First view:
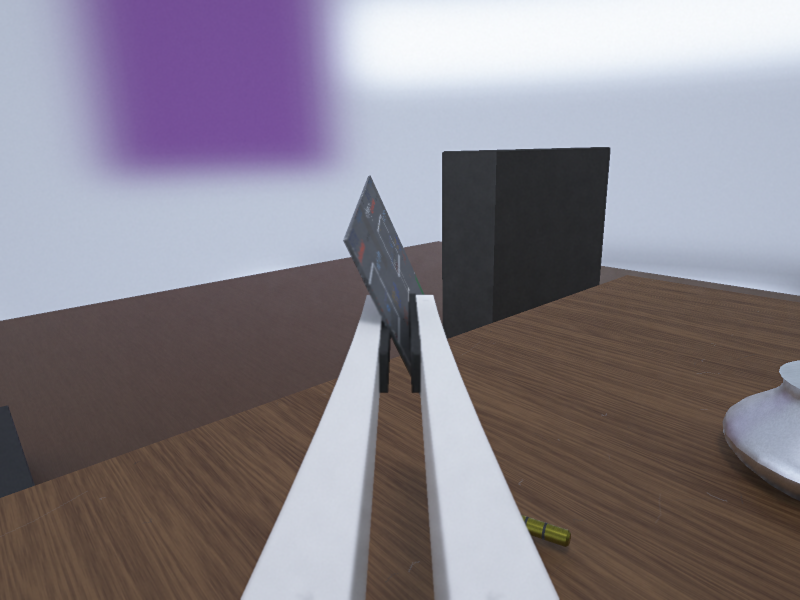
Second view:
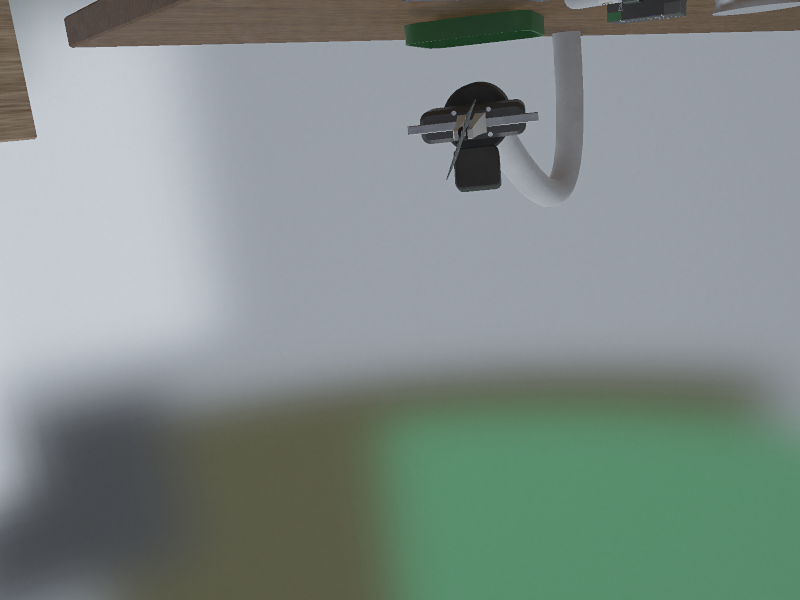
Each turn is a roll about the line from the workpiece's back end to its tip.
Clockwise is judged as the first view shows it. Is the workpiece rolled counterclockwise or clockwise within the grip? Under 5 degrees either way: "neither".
counterclockwise
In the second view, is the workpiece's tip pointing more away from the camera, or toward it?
toward
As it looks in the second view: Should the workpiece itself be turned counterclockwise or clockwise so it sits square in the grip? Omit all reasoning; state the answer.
counterclockwise
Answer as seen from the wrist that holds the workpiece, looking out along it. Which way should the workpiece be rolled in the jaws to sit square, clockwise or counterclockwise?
clockwise
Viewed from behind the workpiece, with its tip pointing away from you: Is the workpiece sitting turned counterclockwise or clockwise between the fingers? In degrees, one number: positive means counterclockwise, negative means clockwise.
+24
